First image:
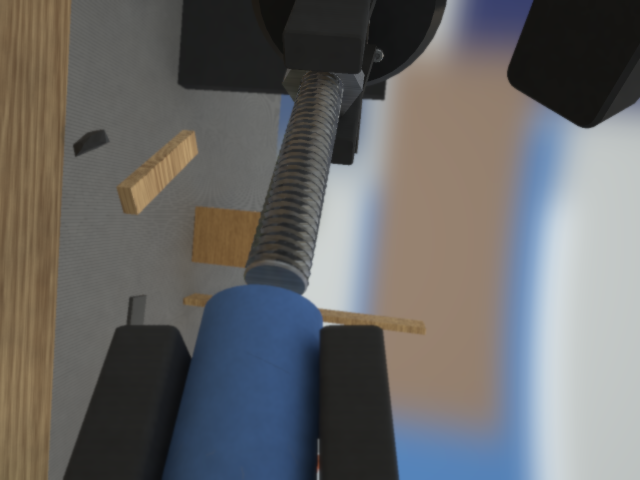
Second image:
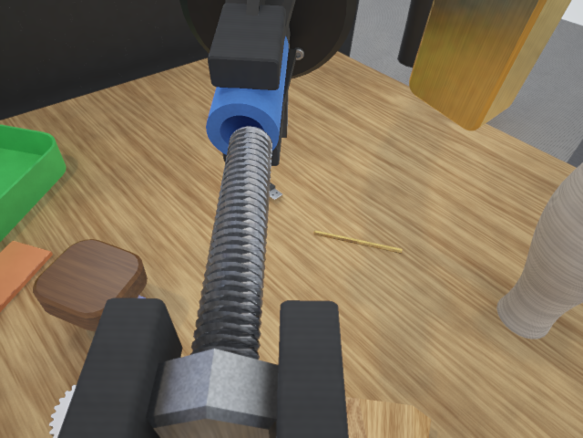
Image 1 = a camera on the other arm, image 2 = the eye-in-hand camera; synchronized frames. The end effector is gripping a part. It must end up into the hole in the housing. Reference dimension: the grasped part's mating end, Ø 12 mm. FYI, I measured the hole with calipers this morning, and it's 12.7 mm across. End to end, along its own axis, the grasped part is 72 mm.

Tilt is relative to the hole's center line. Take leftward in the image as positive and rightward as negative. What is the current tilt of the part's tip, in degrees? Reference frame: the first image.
5°
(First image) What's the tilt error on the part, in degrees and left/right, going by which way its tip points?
5° left
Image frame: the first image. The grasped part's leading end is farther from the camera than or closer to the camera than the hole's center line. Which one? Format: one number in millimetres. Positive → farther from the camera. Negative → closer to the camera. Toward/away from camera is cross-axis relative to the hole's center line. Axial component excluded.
-3.3
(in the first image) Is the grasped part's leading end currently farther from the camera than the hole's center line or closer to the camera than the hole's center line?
Closer
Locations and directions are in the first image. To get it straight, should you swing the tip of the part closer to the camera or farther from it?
closer
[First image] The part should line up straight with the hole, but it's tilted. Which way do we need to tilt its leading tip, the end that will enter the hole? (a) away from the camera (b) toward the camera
b
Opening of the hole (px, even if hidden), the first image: (263, 319)
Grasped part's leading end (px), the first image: (275, 283)
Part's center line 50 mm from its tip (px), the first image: (314, 116)
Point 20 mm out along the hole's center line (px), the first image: (275, 235)
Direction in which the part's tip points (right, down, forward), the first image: [-0.13, 0.76, -0.63]
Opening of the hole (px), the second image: (242, 133)
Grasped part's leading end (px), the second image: (250, 143)
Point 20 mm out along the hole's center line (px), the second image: (232, 186)
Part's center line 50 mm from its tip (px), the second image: (231, 306)
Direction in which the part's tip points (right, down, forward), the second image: [0.01, -0.74, 0.68]
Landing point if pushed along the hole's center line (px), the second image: (253, 129)
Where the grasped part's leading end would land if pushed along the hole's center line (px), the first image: (271, 310)
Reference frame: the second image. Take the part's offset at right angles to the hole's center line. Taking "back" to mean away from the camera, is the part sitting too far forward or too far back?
too far forward
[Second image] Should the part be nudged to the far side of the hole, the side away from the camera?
Yes
